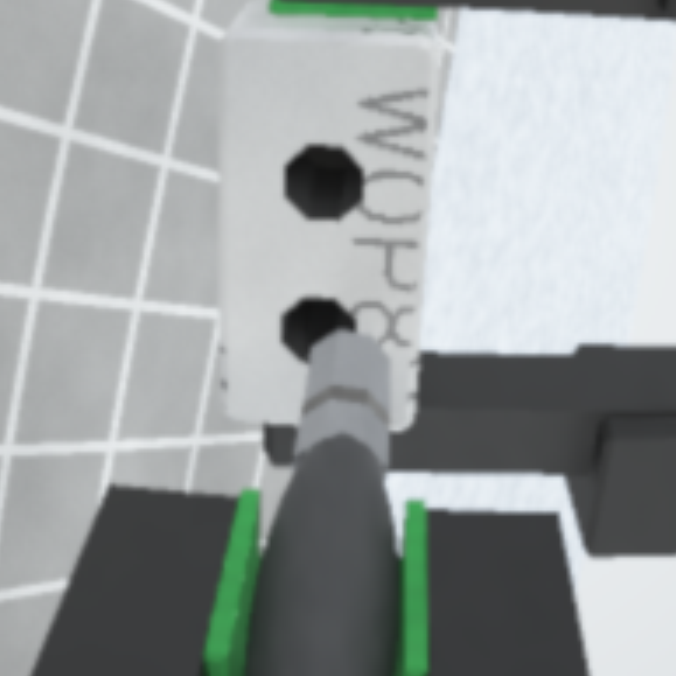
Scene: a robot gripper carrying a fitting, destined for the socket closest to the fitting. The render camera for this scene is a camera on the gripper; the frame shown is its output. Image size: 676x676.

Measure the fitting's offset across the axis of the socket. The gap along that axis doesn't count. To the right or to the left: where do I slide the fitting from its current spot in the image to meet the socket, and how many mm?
To the left, 4.1 mm

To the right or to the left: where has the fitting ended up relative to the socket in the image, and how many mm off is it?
To the right, 4.1 mm
